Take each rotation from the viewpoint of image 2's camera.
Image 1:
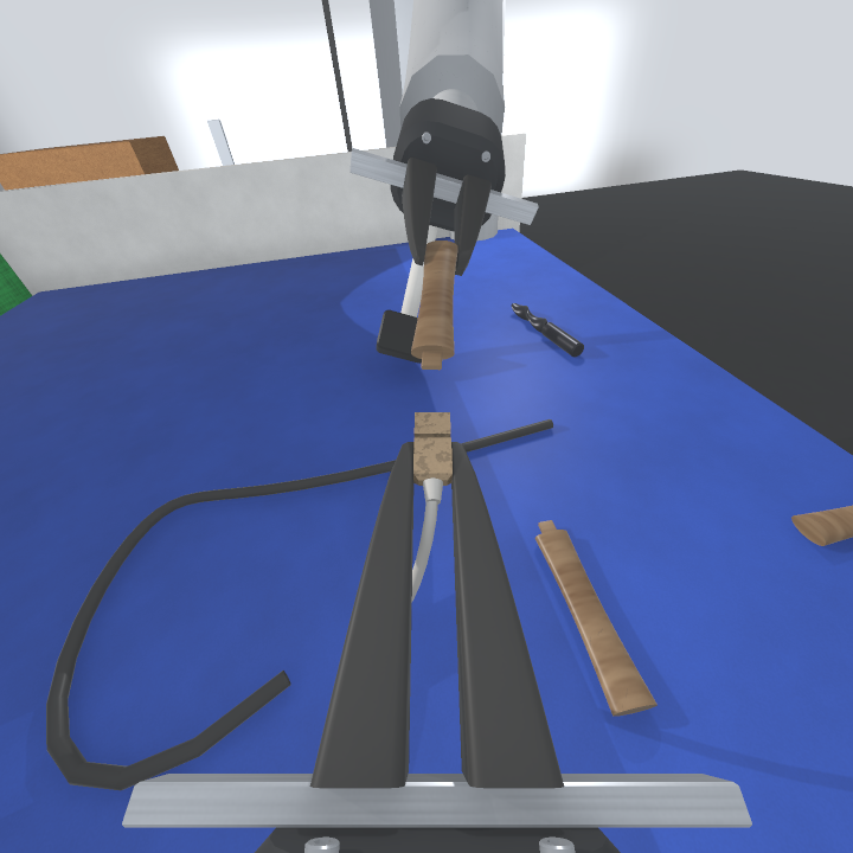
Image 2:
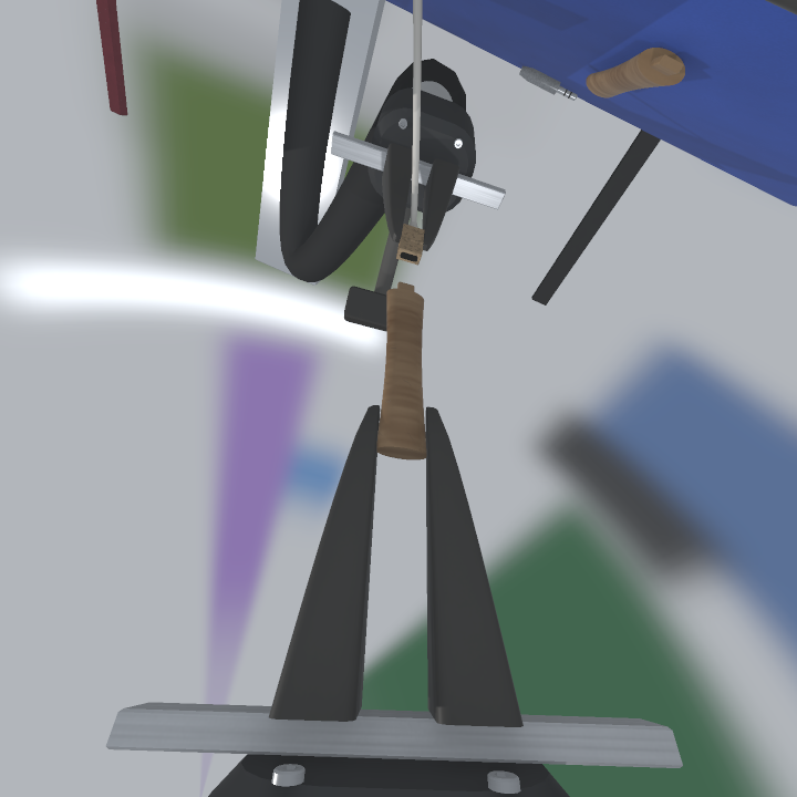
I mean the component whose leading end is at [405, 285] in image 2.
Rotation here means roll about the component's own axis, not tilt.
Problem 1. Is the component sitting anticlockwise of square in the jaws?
no
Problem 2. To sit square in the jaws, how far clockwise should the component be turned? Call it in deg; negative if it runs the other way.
-16
